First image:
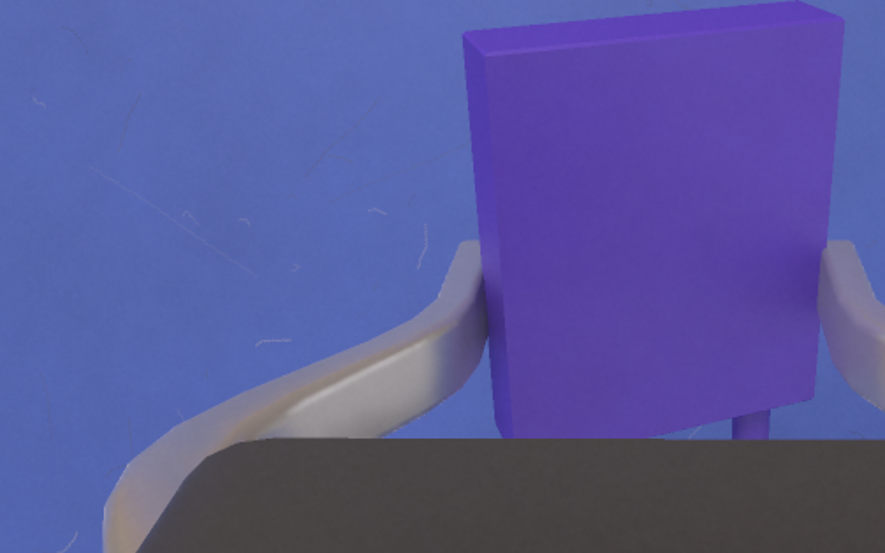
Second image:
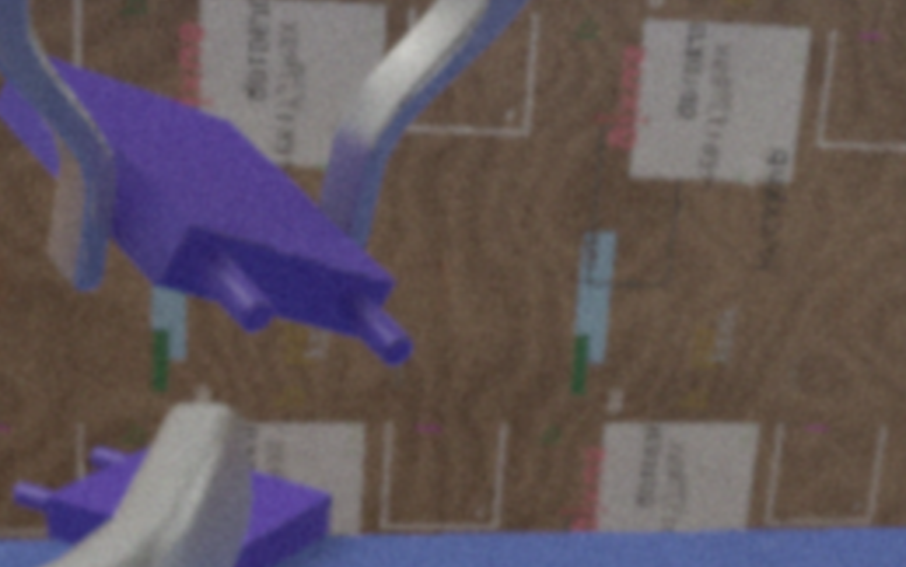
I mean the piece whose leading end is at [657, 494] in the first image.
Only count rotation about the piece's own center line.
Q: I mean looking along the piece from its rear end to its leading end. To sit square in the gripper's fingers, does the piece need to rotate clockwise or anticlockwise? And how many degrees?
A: Clockwise, 22°
